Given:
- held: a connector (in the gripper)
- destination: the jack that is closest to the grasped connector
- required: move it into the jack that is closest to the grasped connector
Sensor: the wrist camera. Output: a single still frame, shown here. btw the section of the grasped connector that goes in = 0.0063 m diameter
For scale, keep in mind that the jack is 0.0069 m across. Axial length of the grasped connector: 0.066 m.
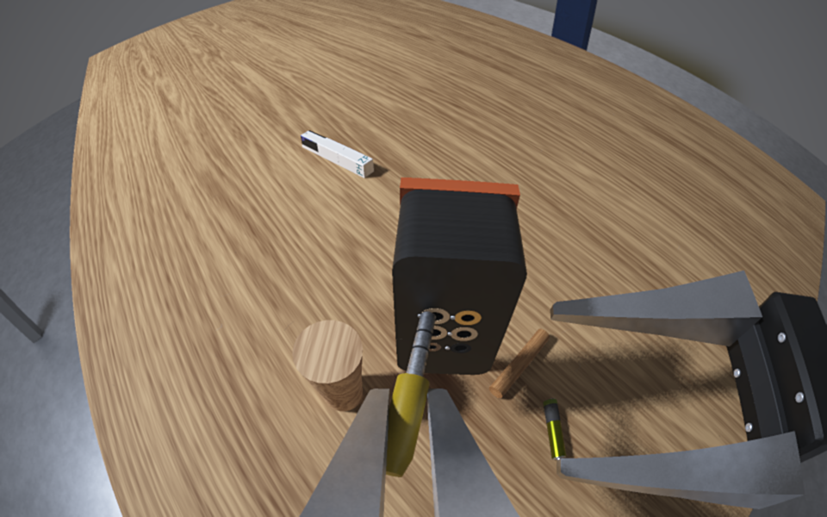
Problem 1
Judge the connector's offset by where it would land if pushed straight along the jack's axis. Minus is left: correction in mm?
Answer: 3 mm

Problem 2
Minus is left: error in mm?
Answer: -3 mm

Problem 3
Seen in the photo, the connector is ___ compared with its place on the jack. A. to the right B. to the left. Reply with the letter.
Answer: B

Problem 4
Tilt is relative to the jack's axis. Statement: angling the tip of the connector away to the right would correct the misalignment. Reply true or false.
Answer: false

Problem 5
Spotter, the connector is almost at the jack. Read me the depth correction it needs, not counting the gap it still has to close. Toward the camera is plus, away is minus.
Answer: -4 mm

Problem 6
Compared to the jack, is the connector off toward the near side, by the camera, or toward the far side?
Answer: Toward the near side, 4 mm.

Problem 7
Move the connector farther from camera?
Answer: Yes
